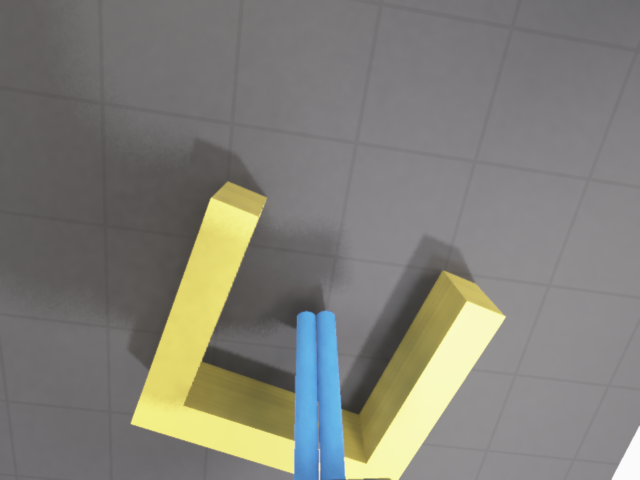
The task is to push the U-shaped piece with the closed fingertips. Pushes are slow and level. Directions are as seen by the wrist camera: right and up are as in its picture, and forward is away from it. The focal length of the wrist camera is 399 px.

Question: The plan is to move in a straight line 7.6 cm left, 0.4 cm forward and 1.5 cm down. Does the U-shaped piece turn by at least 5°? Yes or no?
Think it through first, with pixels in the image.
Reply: The push goes from [316, 327] to [111, 366].
In the image, it goes mostly left.
The center of mass is at [299, 372]. Projected to the push's height, it's at [299, 366].
The push's line passes above the center of mass.
Pushing left, above the center of mass, turns it counterclockwise.
Answer: Yes
